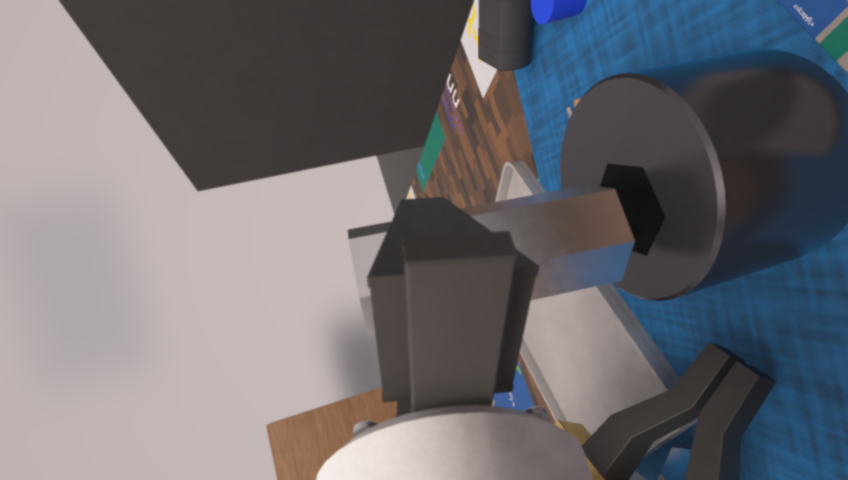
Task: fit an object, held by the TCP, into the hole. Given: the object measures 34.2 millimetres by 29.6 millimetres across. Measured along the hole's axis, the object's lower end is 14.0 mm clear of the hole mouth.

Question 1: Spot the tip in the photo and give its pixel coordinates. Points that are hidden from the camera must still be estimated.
(603, 231)
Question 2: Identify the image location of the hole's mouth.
(626, 208)
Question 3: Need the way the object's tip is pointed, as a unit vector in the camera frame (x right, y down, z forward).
[0.97, -0.19, 0.14]
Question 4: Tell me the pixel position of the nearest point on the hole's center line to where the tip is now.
(591, 217)
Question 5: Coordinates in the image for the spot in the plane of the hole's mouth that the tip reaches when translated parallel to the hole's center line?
(638, 221)
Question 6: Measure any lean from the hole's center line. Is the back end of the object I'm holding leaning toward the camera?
No.
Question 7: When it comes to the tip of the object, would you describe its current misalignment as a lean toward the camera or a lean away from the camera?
Toward
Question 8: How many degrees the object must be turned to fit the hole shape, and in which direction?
3° clockwise
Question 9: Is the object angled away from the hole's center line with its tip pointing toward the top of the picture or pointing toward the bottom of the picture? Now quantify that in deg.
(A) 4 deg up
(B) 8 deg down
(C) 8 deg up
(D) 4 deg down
D
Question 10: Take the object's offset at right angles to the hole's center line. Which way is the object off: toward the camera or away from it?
Toward the camera, 4.1 mm.
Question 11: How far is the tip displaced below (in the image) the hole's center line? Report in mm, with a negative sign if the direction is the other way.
5.4
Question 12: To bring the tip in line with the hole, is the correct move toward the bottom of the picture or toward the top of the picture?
up
